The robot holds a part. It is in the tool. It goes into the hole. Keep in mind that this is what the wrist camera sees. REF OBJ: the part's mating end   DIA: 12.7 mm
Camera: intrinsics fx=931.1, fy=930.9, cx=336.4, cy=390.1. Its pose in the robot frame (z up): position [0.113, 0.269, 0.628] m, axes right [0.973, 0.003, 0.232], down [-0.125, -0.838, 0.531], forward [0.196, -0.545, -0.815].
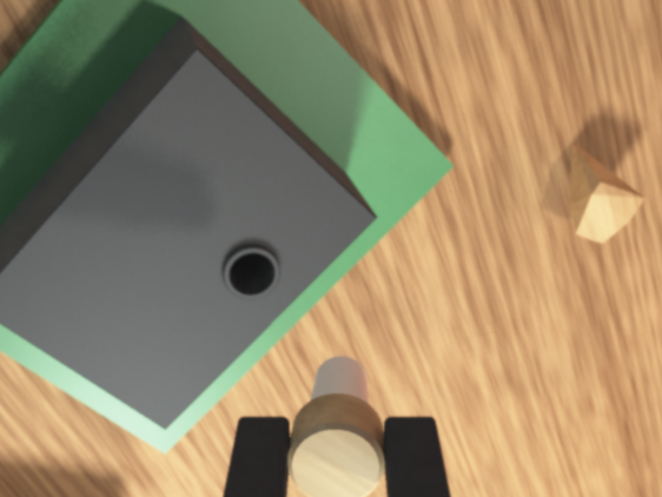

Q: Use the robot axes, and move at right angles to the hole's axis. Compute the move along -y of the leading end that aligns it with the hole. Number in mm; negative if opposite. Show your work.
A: Move right ≈ -10.5 mm, along [0.95, 0.31, 0.00]
Move to the far side ≈ 6.8 mm, along [0.31, -0.95, 0.00]
y: -10.5 × 0.31 + 6.8 × -0.95 = -9.7 mm
Answer: 9.7
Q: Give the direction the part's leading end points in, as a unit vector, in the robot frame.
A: [0.26, -0.10, -0.96]
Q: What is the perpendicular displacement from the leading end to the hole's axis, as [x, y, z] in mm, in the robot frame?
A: [-7.8, -9.7, 0.0]
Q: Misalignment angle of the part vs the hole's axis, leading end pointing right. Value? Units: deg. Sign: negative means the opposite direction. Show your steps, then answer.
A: Leading end at (341, 379)
30 mm back along its center line: (336, 451)
If it were straight, that would be at (378, 462)
The difference has a component of 35.2 px left
At about 5.32 px/mm, that's 35.2 / 5.32 = 6.6 mm
Its tail end leans asin(6.6 / 30) = 13° that way, so its leading end points right
Answer: 13
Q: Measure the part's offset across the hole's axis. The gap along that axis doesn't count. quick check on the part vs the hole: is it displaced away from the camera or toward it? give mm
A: toward the camera, 6.8 mm
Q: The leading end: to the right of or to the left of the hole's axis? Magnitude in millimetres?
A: 10.5 mm right
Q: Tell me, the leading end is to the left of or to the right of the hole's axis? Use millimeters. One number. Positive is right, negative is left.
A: 10.5
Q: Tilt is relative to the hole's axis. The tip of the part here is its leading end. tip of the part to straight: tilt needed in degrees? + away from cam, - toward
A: -10°
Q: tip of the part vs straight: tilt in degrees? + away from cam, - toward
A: +10°
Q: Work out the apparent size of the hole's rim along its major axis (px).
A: 47
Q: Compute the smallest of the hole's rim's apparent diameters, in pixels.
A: 42
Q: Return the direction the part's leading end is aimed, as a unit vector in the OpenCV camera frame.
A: [0.03, -0.46, 0.89]
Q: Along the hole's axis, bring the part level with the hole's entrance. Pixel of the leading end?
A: (278, 240)
